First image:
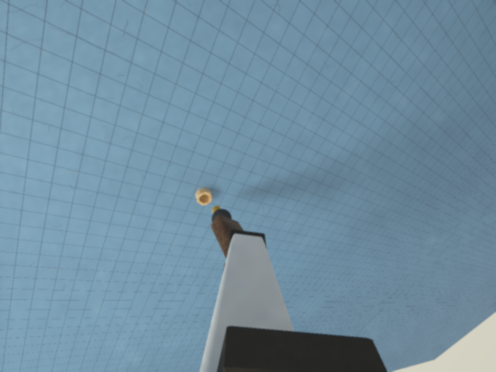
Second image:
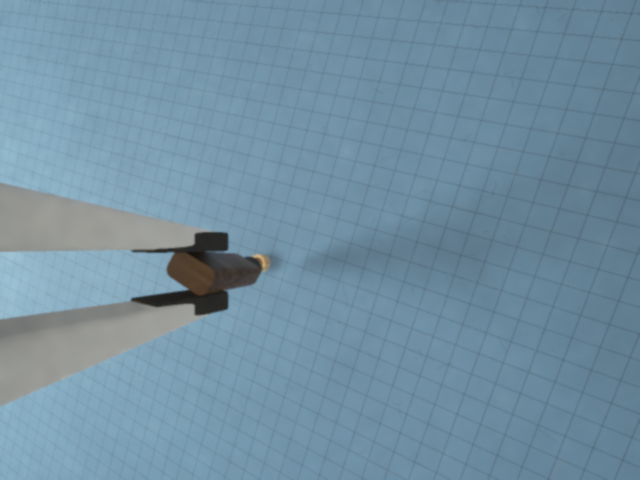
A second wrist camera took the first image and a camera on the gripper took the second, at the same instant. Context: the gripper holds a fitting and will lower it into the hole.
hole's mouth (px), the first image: [204, 199]
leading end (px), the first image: [216, 209]
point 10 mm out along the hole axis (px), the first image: [206, 206]
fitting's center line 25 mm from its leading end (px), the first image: [227, 229]
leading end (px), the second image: [258, 268]
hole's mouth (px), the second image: [257, 263]
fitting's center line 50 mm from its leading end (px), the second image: [212, 271]
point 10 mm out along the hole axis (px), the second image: [249, 264]
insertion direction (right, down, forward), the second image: [0.28, 0.00, 0.96]
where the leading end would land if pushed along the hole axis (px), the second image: [266, 266]
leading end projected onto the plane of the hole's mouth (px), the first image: [213, 200]
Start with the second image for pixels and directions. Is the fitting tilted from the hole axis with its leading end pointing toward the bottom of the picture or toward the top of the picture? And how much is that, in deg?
down, 2°
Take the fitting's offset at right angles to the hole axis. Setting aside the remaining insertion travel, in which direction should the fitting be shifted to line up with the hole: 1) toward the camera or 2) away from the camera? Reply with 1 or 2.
2
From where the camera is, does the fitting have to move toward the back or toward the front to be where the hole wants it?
back
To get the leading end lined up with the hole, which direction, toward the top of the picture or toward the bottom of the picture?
up
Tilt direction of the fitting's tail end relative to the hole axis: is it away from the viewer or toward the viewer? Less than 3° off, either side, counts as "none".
toward
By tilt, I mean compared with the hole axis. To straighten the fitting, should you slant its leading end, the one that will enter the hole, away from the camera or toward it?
toward
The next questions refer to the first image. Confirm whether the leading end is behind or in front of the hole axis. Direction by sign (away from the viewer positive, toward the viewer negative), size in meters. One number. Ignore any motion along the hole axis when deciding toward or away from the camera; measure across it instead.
0.0042
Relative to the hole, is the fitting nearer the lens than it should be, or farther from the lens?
Farther
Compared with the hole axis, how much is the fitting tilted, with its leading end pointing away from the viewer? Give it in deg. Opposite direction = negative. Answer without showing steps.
1
